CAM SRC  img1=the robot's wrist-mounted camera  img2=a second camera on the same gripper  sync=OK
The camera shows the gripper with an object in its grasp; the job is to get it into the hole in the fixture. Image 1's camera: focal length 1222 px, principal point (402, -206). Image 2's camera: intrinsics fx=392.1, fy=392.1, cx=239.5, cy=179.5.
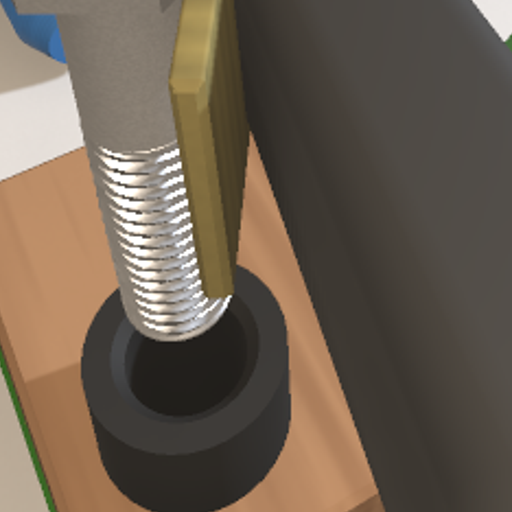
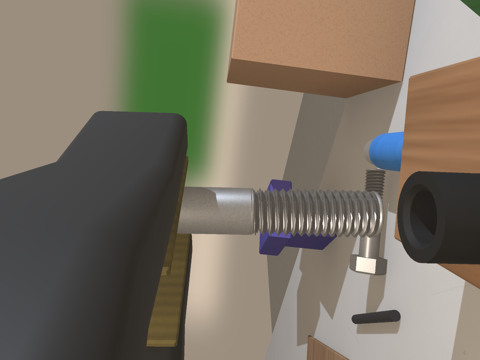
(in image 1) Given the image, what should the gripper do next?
It's lined up and straight, so push it straight in.
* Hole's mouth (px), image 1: (185, 348)
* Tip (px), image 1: (178, 292)
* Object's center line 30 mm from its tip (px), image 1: (137, 69)
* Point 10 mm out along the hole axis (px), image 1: (177, 290)
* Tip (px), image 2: (375, 214)
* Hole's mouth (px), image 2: (418, 216)
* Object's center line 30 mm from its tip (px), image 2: (232, 211)
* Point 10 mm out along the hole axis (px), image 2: (372, 215)
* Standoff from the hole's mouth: 0.0092 m
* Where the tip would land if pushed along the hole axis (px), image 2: (417, 215)
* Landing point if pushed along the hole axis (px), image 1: (186, 345)
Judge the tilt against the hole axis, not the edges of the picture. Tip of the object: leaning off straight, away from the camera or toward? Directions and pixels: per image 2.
Toward
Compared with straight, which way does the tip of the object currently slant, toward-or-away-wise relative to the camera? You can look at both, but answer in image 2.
Toward the camera
